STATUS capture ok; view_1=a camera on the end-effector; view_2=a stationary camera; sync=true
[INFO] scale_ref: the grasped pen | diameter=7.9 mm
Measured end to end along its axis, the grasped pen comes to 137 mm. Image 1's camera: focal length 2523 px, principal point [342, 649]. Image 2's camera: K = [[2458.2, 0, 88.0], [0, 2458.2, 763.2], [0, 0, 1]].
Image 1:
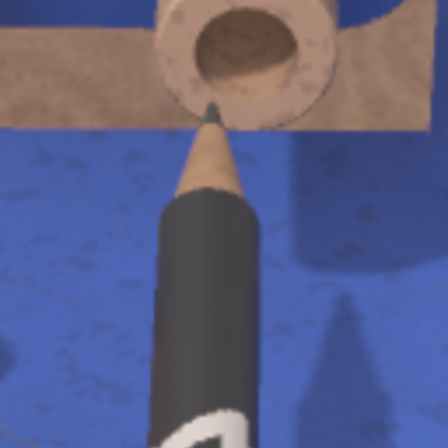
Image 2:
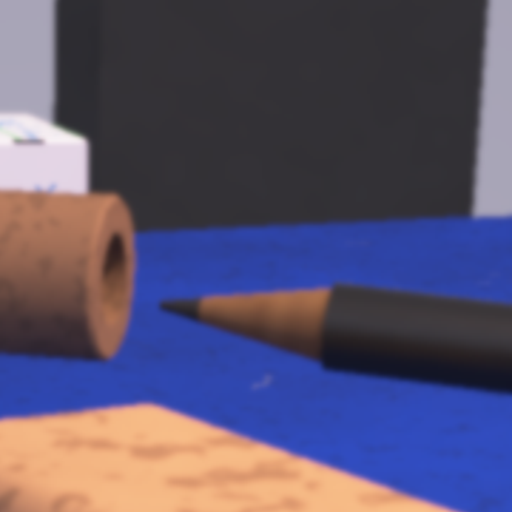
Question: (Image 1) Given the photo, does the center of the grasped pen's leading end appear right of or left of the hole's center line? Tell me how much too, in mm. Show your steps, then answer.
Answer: Leading end at [212, 106], hole at [246, 54]
Gap along the axis ≈ 5.2 mm
Pushed straight in, it lands at [213, 71]
Its miss has a component of 32.6 px left
Scale that way ≈ 12.18 px/mm
Offset = 32.6 / 12.18 = 2.7 mm
So: 2.7 mm left

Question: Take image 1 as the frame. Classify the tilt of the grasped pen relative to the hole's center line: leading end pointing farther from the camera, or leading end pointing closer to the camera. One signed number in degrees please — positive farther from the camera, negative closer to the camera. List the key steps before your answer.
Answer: If it were straight, the grasped pen would be seen about 32° from end-on
It's seen about 36° from end-on
Its rear end leans 36 - 32 = 4° farther from the camera, so its leading end points closer to the camera
So: -4

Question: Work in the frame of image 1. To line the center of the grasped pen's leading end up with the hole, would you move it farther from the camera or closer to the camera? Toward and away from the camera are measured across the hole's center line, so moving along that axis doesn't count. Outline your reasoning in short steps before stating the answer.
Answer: Image 1: leading end at [212, 106], hole at [246, 54]
Image 2: leading end at [160, 304], hole at [114, 279]
Let g be the gap along the axis, d the offset away from image 1's camera, and s the offset to the right in image 1
s ≈ -2.7 mm
In image 1 it looks 4.1 mm out along the axis: 0.52 g + 0.85 d + 0.01 s = 4.1
In image 2 it looks 4.3 mm out along the axis: 0.96 g + 0.04 d + 0.26 s = 4.3
Solving: g = 5.1 mm, d = 1.7 mm
So: Closer
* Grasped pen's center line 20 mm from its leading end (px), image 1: [208, 264]
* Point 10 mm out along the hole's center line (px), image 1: [245, 122]
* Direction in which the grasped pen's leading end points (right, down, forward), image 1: [-0.02, -0.74, 0.67]
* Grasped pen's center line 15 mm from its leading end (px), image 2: [321, 325]
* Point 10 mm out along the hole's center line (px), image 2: [219, 286]
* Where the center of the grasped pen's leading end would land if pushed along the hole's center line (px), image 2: [105, 301]

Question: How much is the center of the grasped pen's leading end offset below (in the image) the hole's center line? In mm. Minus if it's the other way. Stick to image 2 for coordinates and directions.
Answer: 2.0

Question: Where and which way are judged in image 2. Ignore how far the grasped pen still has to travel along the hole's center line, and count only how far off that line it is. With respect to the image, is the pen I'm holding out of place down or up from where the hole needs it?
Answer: down
